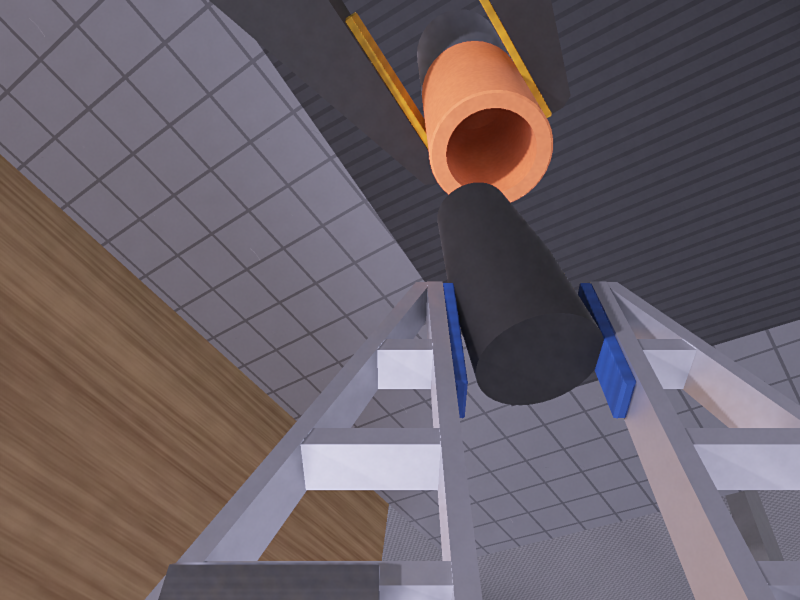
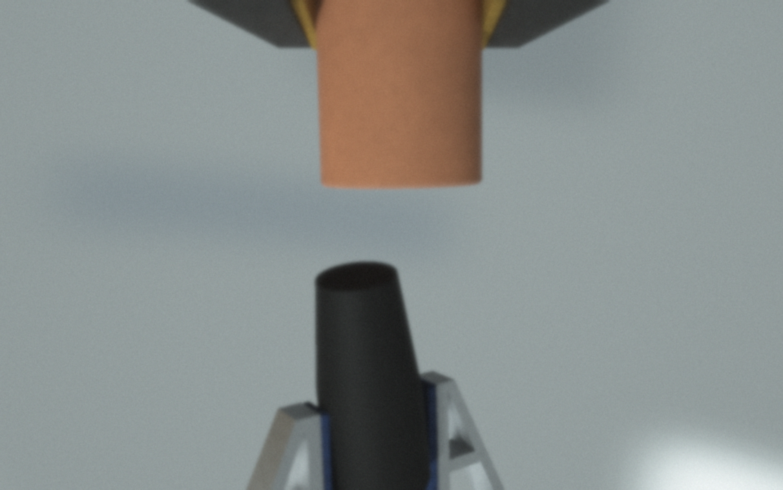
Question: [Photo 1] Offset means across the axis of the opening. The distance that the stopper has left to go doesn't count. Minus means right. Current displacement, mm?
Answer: 5.8 mm
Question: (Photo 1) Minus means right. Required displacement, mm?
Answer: -5.8 mm
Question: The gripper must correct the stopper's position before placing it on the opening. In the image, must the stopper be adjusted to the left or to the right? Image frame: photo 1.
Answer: To the right
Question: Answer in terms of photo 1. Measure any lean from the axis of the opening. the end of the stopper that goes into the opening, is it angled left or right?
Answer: left
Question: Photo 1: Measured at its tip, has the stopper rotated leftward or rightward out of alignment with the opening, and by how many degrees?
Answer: Leftward, 7°
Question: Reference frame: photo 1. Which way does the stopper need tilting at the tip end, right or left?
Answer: Right
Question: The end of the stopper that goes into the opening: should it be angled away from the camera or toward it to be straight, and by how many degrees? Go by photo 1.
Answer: Away from the camera, 9°
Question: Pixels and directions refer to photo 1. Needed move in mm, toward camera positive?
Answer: 3.7 mm
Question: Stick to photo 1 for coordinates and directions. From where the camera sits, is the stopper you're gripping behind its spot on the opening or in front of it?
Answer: Behind
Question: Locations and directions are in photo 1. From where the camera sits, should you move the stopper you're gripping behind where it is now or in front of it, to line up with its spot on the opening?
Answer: In front
